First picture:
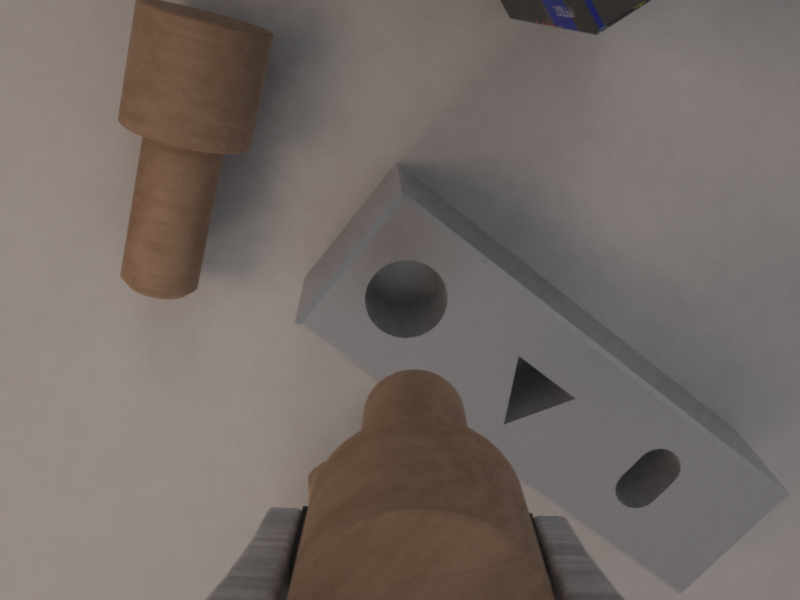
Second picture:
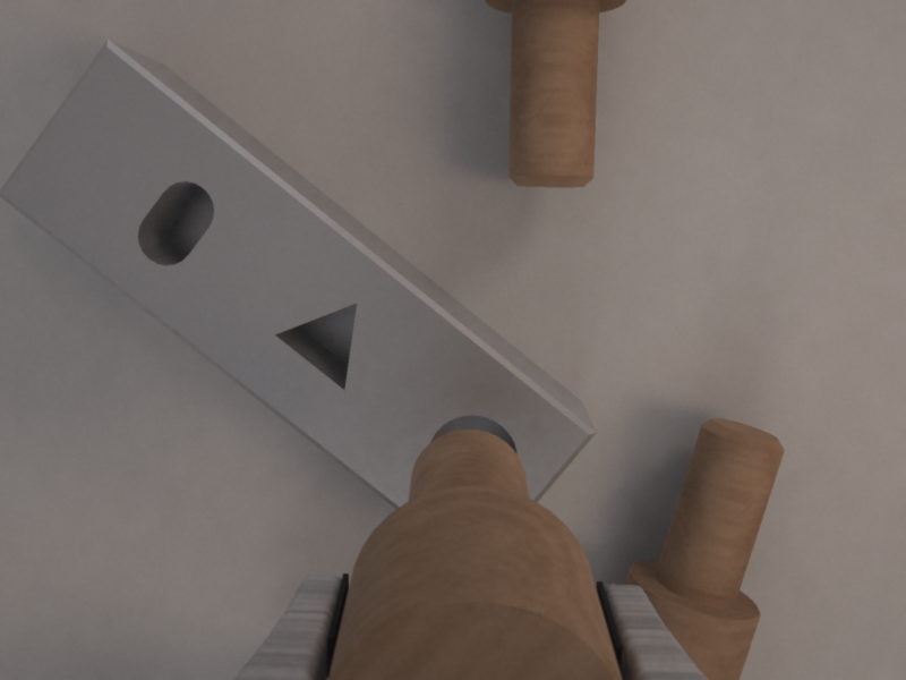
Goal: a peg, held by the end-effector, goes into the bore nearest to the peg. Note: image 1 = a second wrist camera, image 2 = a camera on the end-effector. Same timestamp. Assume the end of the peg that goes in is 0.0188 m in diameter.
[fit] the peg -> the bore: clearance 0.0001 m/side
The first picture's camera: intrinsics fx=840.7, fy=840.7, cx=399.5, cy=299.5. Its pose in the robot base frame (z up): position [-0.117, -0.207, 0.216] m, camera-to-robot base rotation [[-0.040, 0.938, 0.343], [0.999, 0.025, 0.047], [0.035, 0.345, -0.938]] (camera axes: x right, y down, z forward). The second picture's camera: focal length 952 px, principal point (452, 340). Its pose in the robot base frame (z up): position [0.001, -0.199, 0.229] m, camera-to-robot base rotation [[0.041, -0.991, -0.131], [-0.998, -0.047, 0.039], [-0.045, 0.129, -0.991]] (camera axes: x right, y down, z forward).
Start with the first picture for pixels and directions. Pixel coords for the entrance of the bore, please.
(406, 299)
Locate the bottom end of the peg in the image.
(413, 413)
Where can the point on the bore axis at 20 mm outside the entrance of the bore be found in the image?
(410, 332)
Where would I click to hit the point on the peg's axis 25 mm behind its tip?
(415, 472)
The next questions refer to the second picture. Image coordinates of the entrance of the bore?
(472, 459)
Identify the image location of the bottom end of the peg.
(468, 479)
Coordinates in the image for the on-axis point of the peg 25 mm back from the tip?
(470, 547)
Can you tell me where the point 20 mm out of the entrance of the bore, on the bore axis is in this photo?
(469, 486)
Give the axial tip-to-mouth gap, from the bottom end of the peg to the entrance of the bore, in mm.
41.4
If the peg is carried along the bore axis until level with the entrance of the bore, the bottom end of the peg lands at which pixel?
(474, 424)
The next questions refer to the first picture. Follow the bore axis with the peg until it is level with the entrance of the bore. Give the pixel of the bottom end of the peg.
(404, 329)
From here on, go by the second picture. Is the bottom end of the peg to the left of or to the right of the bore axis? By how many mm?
0.3 mm right
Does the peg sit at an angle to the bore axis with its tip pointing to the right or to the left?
left
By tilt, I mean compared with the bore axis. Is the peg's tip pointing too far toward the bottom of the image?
No
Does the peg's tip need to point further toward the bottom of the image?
Yes
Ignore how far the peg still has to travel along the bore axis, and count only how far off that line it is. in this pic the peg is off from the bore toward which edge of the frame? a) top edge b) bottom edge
a
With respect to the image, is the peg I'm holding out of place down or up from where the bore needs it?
up
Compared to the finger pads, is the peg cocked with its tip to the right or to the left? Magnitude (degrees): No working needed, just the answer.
0°
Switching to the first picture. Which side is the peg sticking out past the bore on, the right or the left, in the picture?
left
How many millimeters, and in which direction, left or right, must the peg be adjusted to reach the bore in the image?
1.2 mm, right
